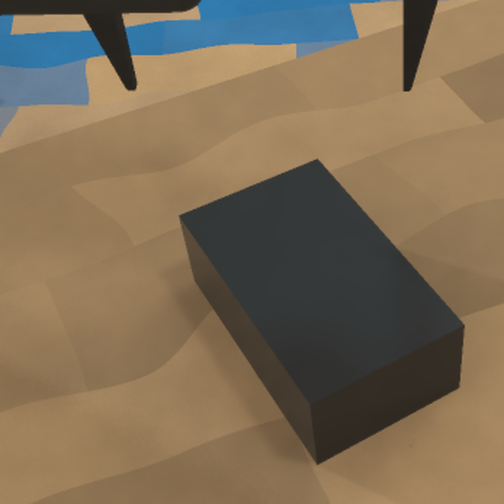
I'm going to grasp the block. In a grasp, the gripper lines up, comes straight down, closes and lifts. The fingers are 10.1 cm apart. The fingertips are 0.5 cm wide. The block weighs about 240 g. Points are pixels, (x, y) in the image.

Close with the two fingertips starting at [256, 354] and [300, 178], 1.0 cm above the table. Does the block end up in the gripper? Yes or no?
No
